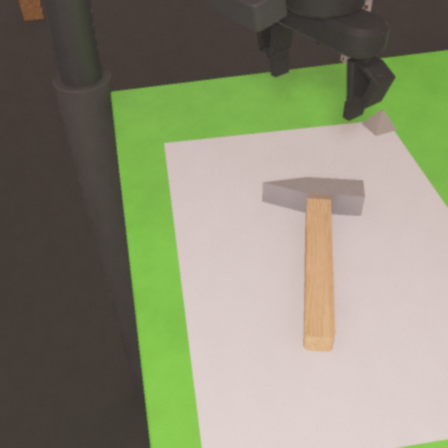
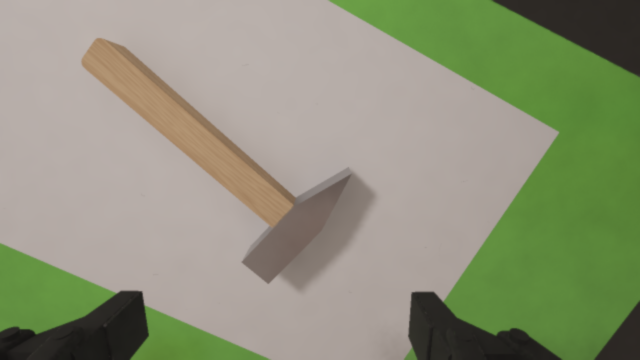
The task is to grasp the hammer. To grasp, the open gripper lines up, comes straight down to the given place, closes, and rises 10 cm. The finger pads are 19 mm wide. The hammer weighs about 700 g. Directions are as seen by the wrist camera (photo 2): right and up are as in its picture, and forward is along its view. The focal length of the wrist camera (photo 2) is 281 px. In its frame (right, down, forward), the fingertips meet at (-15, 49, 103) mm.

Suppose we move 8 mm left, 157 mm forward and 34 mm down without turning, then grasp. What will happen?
It slips out as the fingers close.
